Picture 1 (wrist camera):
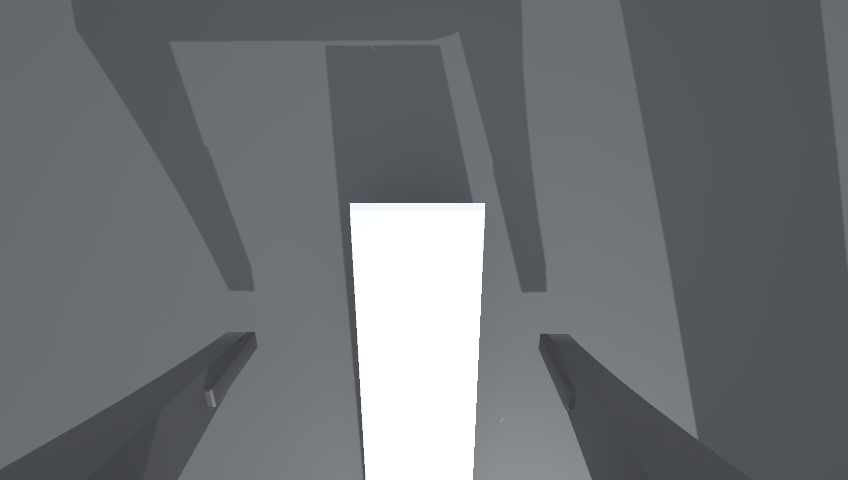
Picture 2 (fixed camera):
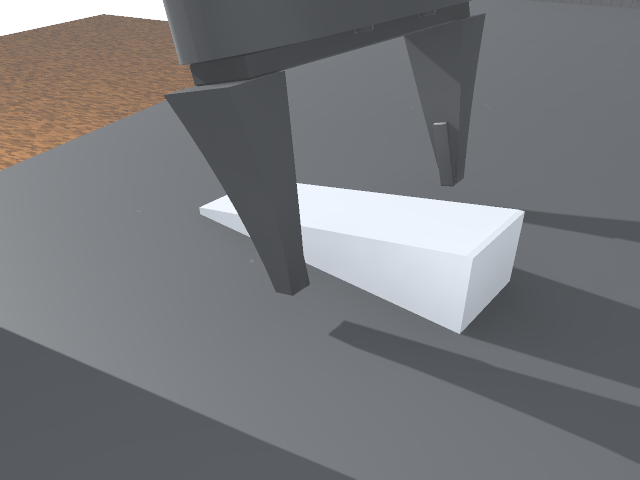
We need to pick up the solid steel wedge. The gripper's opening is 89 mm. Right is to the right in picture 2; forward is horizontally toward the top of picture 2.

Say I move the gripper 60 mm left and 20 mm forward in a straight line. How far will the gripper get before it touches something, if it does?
All the way
